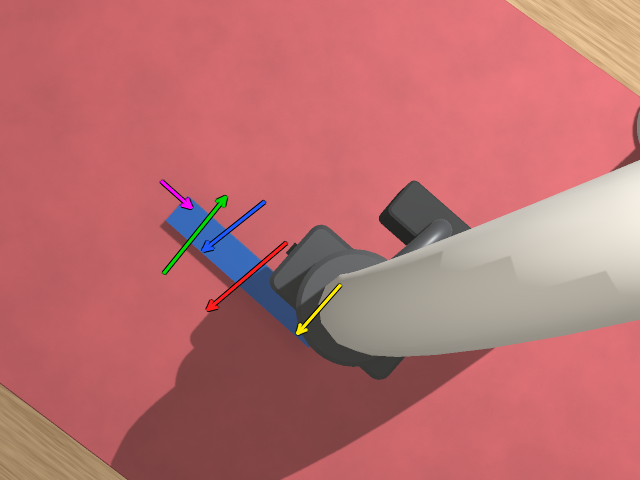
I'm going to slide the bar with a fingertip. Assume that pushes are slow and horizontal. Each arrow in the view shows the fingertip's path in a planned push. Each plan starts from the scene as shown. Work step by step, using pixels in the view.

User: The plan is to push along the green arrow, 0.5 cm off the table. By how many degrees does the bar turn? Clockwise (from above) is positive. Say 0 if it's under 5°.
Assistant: Center of mass: [248, 271]
Path: [164, 272] to [225, 197]
Looking along the push, its line passes 5.7 cm left of the center of mass.
Pushing on the left turns it clockwise.
Answer: 34

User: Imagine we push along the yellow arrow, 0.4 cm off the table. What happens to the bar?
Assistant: Center of mass: [248, 271]
Path: [339, 285] to [297, 333]
Looking along the push, its line passes 6.8 cm left of the center of mass.
Pushing on the left turns it clockwise.
Answer: It slides, and turns clockwise by about 20° (seen from above).
